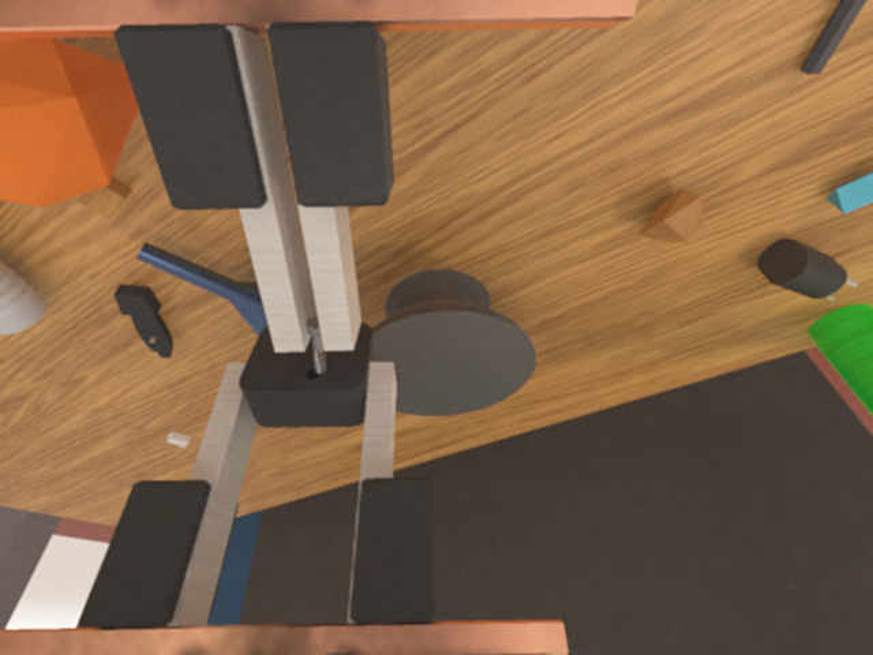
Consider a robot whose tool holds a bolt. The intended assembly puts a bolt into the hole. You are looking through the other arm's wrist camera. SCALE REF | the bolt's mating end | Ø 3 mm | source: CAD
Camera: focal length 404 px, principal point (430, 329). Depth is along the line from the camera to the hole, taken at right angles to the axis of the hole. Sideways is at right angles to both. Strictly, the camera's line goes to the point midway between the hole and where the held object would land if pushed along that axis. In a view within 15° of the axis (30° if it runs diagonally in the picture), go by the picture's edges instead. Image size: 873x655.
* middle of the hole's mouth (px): (313, 371)
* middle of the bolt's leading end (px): (320, 369)
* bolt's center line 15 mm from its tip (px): (317, 333)
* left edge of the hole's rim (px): (305, 374)
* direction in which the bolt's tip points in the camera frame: [-0.14, 0.68, 0.72]
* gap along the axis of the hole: 1.1 mm
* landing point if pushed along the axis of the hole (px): (321, 372)
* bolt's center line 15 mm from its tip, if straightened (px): (310, 329)
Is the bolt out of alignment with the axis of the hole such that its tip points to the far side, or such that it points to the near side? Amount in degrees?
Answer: far side, 8.0°
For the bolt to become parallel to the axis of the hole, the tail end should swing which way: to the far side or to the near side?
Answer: far side
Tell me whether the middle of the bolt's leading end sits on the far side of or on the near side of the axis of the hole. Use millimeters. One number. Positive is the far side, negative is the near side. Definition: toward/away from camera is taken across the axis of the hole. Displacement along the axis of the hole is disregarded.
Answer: -1.0
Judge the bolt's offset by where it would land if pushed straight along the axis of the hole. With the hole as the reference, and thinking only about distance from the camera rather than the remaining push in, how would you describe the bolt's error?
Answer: Closer to the camera than the target
